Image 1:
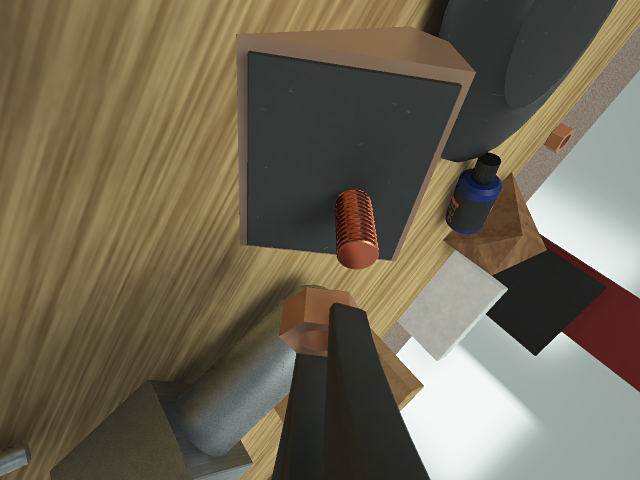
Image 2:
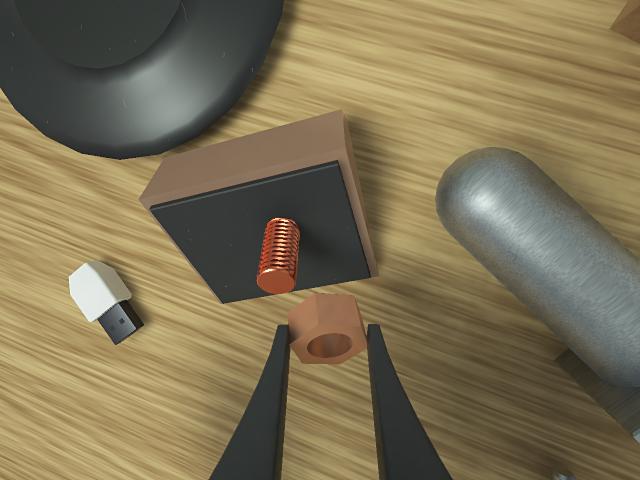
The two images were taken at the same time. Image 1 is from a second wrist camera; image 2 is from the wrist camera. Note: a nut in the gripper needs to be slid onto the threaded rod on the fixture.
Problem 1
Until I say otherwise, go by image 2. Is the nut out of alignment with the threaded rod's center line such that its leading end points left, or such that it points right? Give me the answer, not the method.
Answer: Left

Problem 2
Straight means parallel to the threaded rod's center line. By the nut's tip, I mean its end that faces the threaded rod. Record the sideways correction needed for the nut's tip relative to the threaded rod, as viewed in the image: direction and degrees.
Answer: Right, 7°

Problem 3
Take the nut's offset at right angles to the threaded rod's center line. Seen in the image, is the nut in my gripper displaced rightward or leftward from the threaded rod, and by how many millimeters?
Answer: Rightward, 12 mm

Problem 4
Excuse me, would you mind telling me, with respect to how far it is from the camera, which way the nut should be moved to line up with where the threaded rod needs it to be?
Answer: Nearer the camera

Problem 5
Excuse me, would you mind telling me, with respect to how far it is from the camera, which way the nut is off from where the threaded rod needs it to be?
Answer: Too far from the camera
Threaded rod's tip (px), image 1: (357, 256)
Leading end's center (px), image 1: (322, 306)
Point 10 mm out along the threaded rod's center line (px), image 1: (361, 290)
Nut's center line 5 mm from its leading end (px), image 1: (321, 326)
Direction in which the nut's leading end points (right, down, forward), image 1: [0.05, -0.76, 0.65]
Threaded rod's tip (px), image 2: (276, 282)
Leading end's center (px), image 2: (325, 314)
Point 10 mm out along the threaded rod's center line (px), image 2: (271, 316)
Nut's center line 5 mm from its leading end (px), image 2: (328, 332)
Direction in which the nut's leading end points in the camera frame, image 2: [-0.11, -0.68, 0.72]
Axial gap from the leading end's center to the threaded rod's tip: 7 mm
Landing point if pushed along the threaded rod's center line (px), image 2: (325, 291)
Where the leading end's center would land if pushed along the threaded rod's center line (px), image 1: (322, 283)

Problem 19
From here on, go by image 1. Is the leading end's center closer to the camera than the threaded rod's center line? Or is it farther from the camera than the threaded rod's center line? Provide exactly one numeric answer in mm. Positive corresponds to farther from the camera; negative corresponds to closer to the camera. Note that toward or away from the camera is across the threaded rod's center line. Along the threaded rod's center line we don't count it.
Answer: 9
